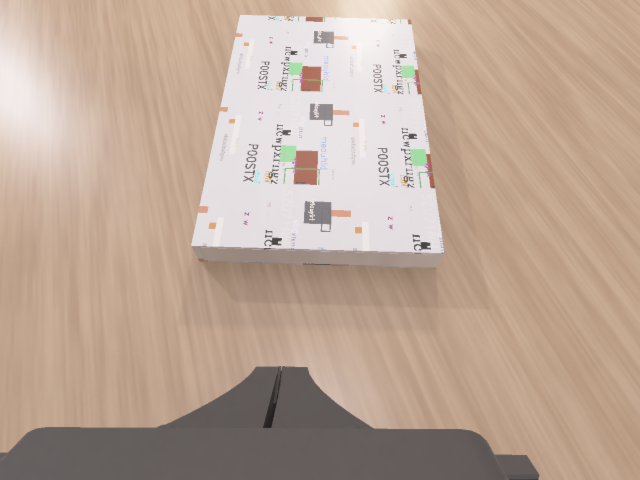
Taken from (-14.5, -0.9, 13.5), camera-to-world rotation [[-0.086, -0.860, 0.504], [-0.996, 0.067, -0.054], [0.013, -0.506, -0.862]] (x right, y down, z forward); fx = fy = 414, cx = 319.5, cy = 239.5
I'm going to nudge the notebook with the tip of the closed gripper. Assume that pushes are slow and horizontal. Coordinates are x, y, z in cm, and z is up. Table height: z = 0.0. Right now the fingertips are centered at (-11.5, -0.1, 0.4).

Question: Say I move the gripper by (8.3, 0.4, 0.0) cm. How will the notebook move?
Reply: It slides, and turns clockwise by about 10° (seen from above).

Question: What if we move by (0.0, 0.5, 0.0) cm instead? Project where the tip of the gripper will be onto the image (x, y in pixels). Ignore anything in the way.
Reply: (265, 375)

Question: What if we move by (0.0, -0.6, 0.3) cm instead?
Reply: (301, 370)
